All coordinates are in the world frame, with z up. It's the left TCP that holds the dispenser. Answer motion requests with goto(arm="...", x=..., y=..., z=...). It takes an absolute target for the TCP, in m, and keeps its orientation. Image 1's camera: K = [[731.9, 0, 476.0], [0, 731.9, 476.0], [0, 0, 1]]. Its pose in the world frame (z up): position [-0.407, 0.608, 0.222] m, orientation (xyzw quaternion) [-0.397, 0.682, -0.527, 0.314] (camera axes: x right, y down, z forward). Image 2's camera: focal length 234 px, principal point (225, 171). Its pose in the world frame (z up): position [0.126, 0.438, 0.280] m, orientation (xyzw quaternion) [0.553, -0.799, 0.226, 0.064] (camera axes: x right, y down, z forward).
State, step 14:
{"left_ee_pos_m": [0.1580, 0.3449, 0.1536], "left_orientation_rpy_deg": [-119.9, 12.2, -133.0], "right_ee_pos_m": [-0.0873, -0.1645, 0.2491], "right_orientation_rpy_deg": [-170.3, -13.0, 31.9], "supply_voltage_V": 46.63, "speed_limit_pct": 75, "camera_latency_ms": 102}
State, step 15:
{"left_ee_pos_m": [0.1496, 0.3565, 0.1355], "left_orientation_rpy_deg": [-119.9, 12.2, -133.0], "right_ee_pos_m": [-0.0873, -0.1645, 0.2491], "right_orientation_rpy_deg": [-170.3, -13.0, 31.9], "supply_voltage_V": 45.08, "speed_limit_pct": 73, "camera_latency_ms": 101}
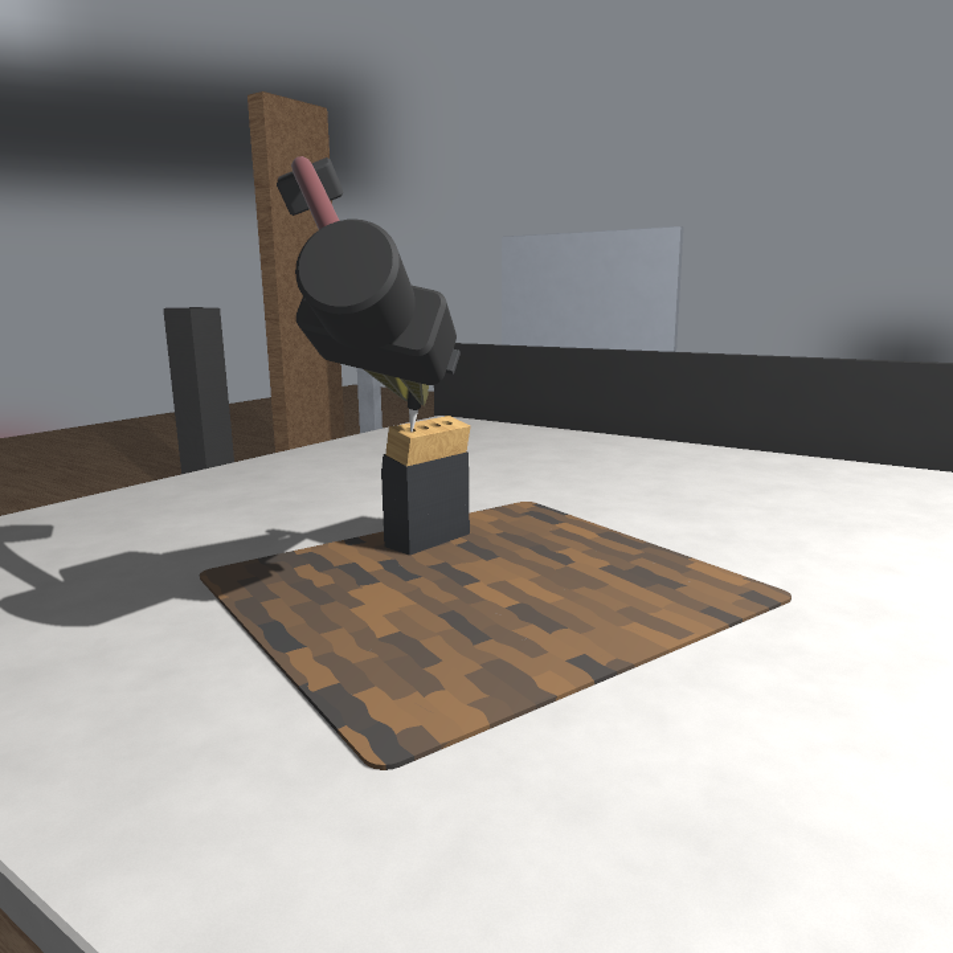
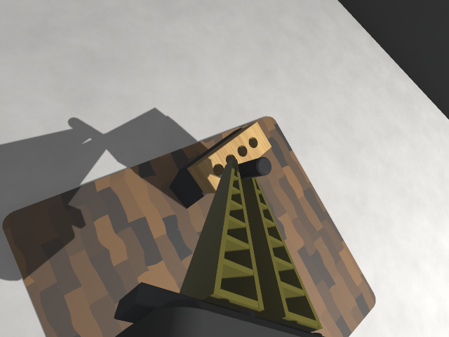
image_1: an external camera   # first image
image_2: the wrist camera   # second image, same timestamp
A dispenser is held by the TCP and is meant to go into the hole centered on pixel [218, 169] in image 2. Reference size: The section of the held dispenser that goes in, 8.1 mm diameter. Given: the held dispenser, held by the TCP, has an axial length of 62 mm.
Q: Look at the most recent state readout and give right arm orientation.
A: [-170.3, -13.0, 31.9]

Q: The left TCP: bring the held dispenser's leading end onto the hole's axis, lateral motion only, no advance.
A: goto(arm="left", x=0.1552, y=0.3552, z=0.1366)

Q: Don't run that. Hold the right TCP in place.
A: goto(arm="right", x=-0.0873, y=-0.1645, z=0.2491)

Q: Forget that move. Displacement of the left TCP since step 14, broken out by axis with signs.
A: [-0.0084, 0.0116, -0.0181]
